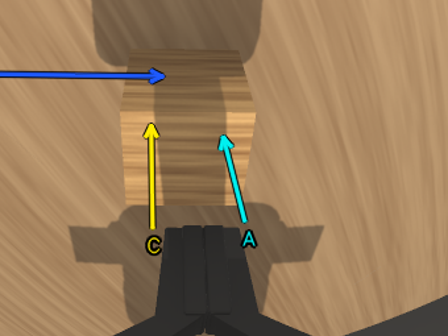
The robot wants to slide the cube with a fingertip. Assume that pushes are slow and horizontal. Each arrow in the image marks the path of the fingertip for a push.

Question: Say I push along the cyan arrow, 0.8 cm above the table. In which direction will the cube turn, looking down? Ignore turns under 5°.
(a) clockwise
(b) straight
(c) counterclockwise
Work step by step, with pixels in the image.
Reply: The push goes from (244, 221) to (223, 137).
In the image, it goes mostly up.
The center of mass is at (184, 125). Projected to the push's height, it's at (184, 112).
The push's line passes right of the center of mass.
Pushing up, right of the center of mass, turns it counterclockwise.
Answer: c
